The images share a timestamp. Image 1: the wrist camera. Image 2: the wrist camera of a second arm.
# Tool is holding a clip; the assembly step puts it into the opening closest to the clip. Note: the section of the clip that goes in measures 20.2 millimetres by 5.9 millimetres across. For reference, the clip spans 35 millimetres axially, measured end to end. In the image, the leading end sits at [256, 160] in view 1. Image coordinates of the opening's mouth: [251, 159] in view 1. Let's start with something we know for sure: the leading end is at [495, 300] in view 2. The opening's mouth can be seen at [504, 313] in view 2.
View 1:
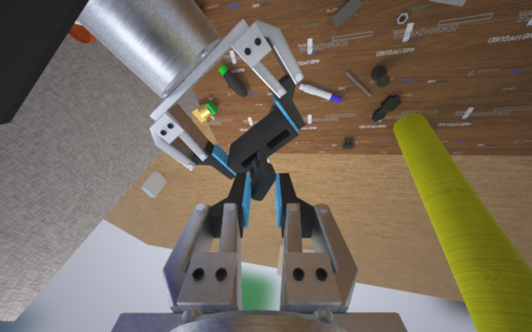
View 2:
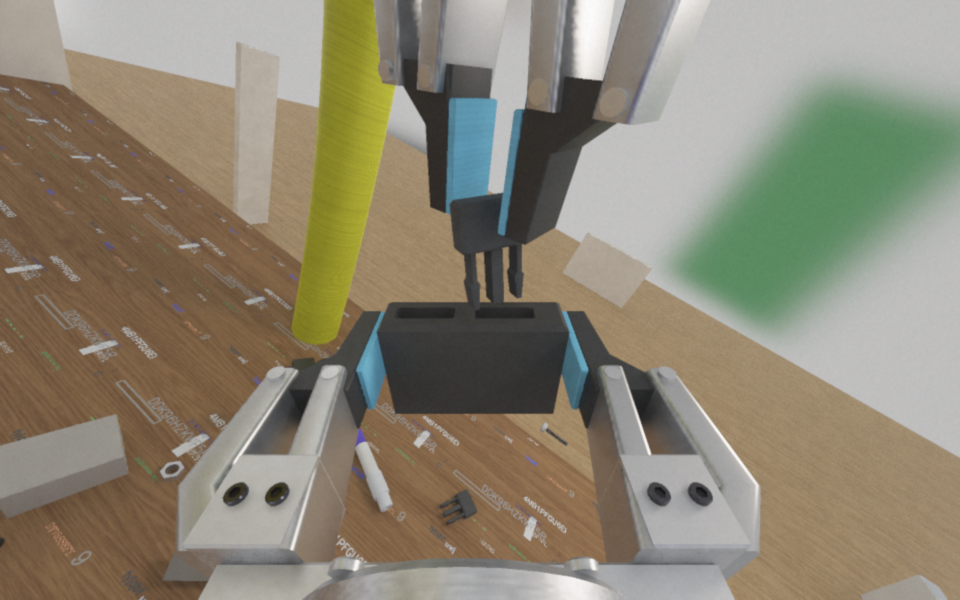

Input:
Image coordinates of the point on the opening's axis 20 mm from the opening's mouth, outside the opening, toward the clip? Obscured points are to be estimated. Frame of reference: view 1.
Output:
[252, 172]
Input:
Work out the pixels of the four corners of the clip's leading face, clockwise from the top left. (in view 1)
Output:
[257, 150], [264, 153], [254, 170], [248, 168]
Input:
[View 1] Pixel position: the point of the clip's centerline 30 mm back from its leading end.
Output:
[262, 184]
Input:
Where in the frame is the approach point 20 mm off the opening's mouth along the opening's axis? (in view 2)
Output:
[507, 261]
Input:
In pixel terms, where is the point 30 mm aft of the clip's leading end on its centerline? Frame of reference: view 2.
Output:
[491, 212]
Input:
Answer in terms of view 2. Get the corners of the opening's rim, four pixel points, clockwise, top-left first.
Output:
[475, 307], [533, 307], [535, 318], [474, 318]
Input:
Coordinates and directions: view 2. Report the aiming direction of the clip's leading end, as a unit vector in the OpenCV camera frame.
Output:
[0.06, 0.88, 0.48]
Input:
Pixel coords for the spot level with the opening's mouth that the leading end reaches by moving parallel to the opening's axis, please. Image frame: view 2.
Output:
[494, 310]
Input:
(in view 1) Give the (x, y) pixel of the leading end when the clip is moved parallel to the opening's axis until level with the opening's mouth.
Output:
[255, 158]
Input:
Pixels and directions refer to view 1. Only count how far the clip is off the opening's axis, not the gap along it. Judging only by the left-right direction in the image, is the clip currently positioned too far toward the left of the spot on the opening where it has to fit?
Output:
No
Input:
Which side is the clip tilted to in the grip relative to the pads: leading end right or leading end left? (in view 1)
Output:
Left
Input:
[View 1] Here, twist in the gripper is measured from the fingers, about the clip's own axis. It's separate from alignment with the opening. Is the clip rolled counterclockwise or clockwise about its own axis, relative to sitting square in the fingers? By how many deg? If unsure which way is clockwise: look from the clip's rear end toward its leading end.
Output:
Clockwise, 28°
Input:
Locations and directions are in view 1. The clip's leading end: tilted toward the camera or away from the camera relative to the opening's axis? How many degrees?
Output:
Toward, 2°
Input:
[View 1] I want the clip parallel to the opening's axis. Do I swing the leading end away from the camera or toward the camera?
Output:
Away
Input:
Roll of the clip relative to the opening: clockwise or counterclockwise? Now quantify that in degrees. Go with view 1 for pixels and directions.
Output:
Counterclockwise, 24°
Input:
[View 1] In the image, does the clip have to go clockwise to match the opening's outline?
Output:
Yes.
